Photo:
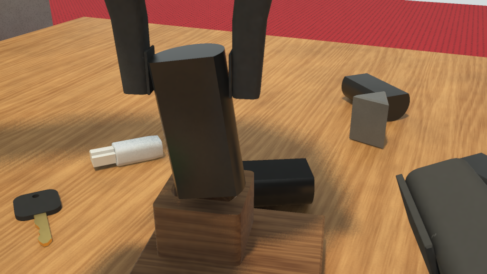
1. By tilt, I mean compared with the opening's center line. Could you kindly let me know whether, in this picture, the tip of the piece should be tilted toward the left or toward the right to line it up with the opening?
The tip should be tilted toward the left.

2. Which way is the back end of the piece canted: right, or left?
It's canted left.

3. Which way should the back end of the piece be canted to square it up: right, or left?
It should be canted right.

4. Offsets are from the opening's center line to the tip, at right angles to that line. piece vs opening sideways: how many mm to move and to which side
2 mm, left

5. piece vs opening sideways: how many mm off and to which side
2 mm, right

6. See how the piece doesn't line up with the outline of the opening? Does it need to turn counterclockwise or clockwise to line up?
clockwise

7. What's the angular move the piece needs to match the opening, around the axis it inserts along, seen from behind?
3.6 degrees clockwise

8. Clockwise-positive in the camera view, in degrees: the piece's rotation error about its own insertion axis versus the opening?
-3.6°

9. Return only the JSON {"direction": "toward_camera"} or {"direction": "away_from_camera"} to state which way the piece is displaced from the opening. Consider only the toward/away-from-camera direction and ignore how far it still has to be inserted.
{"direction": "toward_camera"}

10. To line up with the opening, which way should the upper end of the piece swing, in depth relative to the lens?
Toward the lens

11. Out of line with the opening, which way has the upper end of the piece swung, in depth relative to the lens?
Away from the lens
